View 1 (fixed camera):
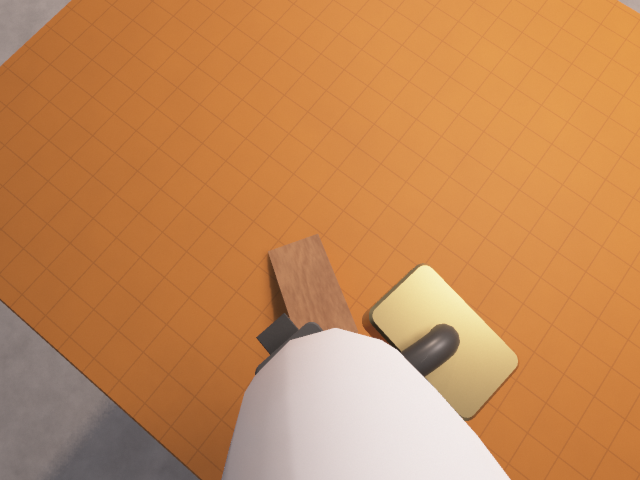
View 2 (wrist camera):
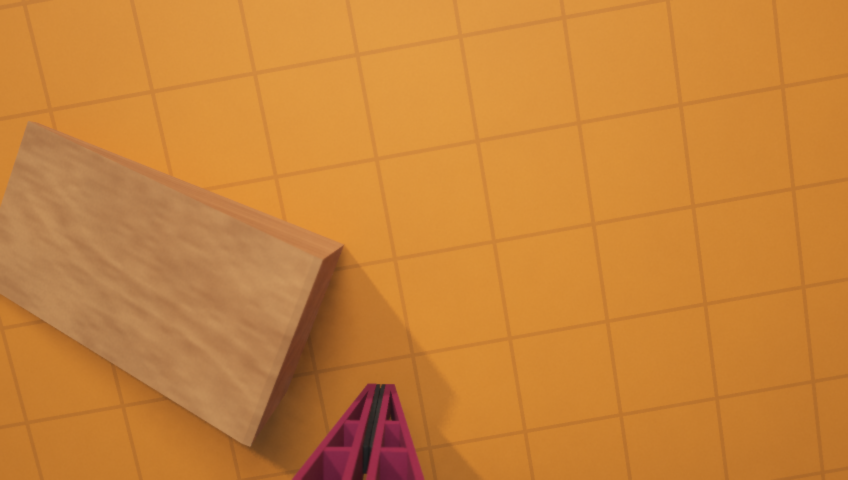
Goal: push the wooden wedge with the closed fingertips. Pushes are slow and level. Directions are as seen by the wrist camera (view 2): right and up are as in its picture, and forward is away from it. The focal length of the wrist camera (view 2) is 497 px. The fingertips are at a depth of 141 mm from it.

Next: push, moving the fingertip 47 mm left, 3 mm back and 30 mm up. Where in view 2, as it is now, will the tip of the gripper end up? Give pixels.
(209, 289)

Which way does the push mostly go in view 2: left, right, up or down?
left

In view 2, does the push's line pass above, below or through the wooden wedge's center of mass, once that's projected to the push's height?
Through it

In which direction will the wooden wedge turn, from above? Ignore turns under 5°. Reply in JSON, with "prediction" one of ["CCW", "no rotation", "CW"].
{"prediction": "no rotation"}
